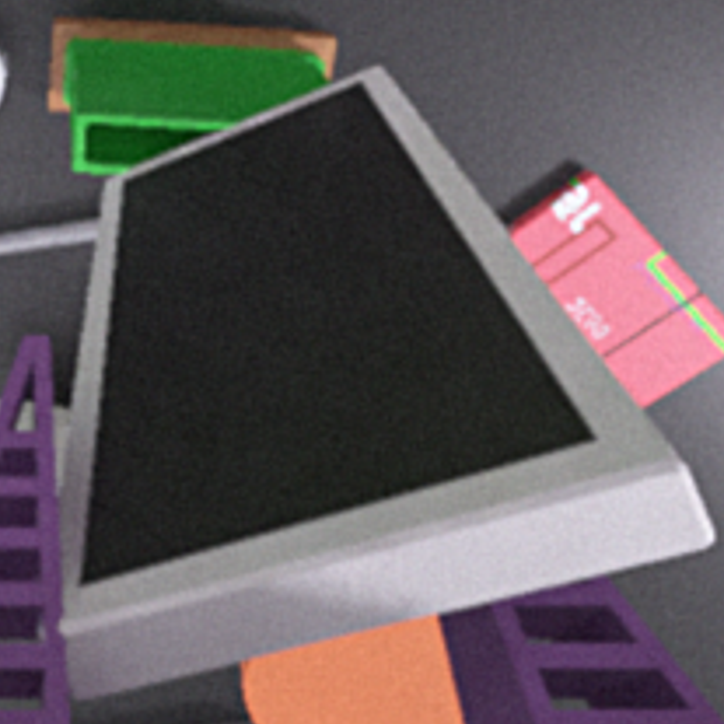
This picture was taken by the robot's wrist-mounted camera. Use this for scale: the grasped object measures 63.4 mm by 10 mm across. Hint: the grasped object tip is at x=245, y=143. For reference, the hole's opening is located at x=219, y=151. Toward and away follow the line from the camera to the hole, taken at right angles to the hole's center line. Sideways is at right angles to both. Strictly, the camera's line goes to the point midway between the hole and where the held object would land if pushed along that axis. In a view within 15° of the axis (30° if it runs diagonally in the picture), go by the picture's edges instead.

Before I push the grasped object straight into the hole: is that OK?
Not yet. Swing the grasped object's back end 5° right and 5° away from the camera, pivoting on its leading end. Roll it 31° clockwise, as seen from its back end. Move the grasped object 6 mm left and 7 mm away from the camera. Then guide it straight in.
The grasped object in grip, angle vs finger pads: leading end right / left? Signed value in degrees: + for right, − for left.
10
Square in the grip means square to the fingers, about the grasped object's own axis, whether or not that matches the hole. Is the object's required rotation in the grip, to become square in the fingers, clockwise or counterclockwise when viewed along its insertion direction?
Clockwise
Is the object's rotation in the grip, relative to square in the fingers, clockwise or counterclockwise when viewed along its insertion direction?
Counterclockwise
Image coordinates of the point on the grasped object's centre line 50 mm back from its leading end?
x=269, y=250
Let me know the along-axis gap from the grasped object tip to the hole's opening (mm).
16 mm
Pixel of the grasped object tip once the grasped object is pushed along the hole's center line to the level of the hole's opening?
x=232, y=116
